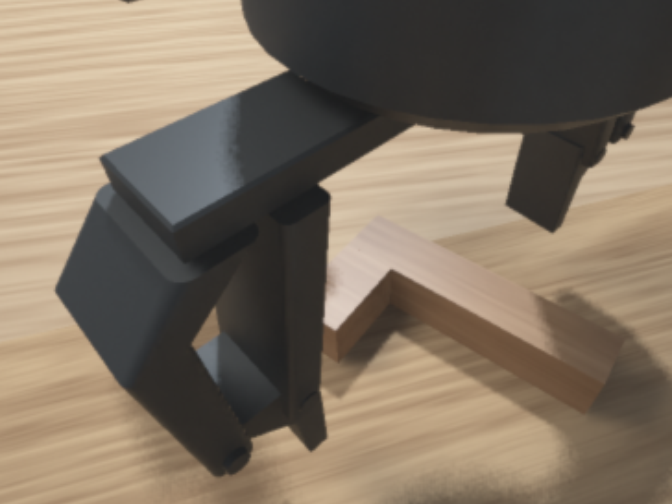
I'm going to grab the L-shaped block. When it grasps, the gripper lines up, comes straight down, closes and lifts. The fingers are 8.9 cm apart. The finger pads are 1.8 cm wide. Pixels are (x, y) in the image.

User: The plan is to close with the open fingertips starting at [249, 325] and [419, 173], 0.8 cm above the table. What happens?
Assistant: A finger catches its edge, and pushes it aside.
